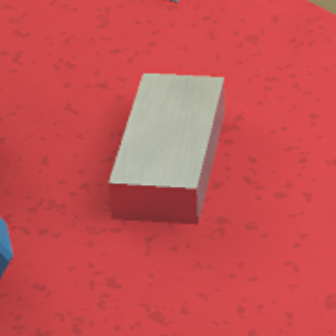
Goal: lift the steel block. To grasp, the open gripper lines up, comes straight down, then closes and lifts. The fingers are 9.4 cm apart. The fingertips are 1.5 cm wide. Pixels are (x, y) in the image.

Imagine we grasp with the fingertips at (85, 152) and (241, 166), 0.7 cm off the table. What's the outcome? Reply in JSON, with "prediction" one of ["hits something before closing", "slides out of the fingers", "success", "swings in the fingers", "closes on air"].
{"prediction": "success"}
